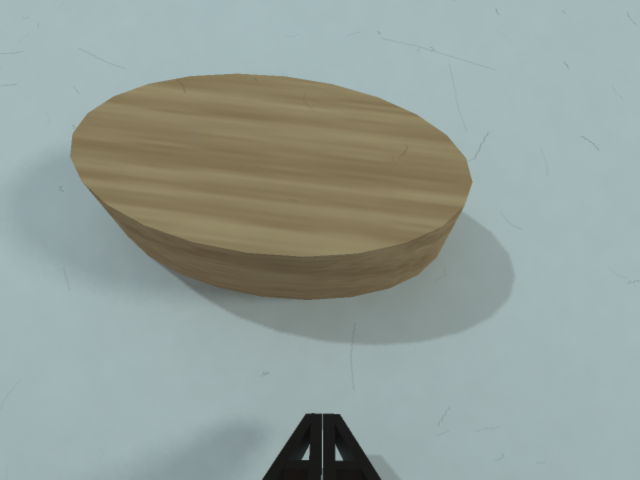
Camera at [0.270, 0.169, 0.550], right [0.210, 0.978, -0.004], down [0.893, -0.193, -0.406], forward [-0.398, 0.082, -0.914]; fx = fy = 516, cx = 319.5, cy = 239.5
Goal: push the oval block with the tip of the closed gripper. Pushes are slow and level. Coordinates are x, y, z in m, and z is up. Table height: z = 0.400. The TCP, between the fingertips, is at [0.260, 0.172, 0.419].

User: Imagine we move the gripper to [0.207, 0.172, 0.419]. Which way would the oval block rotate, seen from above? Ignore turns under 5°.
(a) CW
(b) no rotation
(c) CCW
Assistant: b

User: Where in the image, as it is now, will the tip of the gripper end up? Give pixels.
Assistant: [282, 230]

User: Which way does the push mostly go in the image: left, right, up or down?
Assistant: up

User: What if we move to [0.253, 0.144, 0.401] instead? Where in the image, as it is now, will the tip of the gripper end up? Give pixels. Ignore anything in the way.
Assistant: [216, 425]

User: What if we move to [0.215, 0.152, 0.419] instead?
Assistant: [216, 267]

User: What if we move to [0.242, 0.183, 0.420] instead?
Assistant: [349, 339]

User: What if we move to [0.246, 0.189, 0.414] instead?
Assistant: [378, 356]
